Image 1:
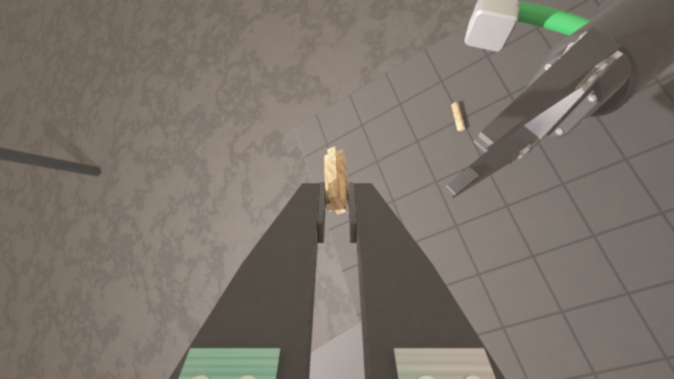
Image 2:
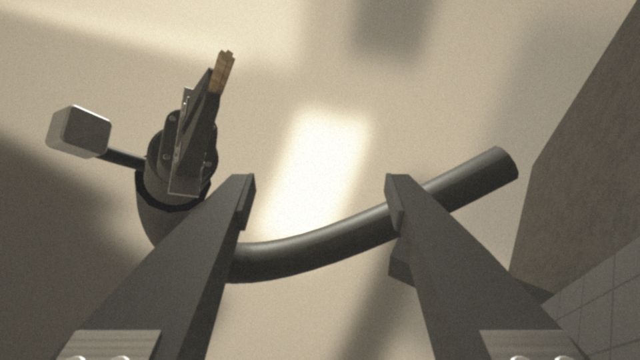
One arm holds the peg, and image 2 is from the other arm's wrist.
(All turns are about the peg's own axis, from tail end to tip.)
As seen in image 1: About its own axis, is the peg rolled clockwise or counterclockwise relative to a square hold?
counterclockwise

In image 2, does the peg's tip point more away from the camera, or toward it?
toward

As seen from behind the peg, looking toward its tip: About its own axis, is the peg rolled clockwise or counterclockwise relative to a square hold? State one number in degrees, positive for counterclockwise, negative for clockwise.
22

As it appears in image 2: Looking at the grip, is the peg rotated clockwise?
yes
